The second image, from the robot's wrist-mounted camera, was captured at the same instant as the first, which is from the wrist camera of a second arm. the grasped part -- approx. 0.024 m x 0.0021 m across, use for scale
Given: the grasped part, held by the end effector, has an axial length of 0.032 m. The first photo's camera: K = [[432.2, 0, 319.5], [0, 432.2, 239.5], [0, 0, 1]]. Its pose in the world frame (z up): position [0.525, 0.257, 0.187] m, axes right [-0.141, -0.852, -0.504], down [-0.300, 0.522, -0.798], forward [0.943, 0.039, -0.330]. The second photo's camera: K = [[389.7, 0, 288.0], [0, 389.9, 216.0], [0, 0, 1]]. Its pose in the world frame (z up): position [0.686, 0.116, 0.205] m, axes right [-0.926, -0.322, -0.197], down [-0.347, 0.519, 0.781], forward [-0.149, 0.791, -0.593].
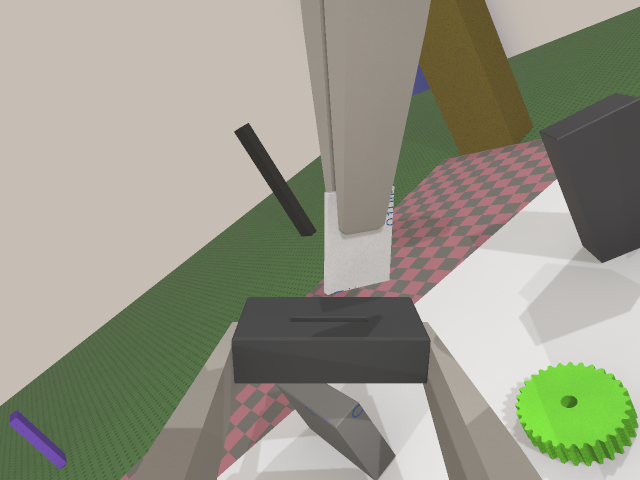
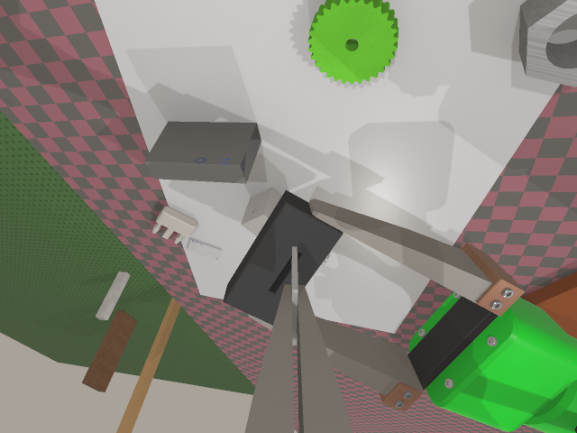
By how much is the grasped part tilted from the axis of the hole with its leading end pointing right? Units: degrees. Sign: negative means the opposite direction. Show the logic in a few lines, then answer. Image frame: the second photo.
Leading end at x=294, y=270
30 mm back along its center line: x=294, y=315
If it were straight, that would be at x=294, y=315
The difference has a component of 0.3 px left
At about 2.78 px/mm, that's 0.3 / 2.78 = 0.1 mm
Its tail end leans asin(0.1 / 30) = 0° that way
=> 0
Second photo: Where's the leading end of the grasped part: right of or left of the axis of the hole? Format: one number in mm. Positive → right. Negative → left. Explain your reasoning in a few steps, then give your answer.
Leading end at x=294, y=270, hole at x=284, y=273
Gap along the axis ≈ 11.3 mm
Pushed straight in, it lands at x=293, y=257
Its miss has a component of 9.0 px right
Scale that way ≈ 2.17 px/mm
Offset = 9.0 / 2.17 = 4.1 mm
=> 4.1
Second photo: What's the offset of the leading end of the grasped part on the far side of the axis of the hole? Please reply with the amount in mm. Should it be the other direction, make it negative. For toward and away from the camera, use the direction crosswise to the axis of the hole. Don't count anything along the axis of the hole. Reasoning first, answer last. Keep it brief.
The second photo: leading end at x=294, y=270, hole at x=284, y=273
The first photo: leading end at x=357, y=286, hole at x=329, y=318
Let g be the gap along the axis, d the offset away from the second photo's camera, and s the offset to the right in the second photo
s ≈ 4.1 mm
In the second photo it looks -1.0 mm out along the axis: 0.53 g + 0.84 d - 0.02 s = -1.0
In the first photo it looks 10.4 mm out along the axis: 0.88 g - 0.24 d - 0.4 s = 10.4
Solving: g = 11.4 mm, d = -8.3 mm
=> -8.3
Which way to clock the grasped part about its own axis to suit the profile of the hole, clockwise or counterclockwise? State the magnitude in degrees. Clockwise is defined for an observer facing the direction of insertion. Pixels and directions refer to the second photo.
29° clockwise
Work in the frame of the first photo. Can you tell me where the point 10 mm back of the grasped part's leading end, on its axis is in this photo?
x=358, y=257
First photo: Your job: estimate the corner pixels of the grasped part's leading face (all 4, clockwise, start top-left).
x=324, y=293, x=385, y=278, x=389, y=280, x=327, y=295
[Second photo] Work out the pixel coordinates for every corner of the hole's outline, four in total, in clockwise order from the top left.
x=295, y=251, x=301, y=254, x=274, y=293, x=268, y=290
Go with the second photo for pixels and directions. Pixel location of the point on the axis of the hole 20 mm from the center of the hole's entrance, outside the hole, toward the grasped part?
x=284, y=298
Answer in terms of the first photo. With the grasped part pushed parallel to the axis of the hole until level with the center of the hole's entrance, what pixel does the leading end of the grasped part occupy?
x=356, y=318
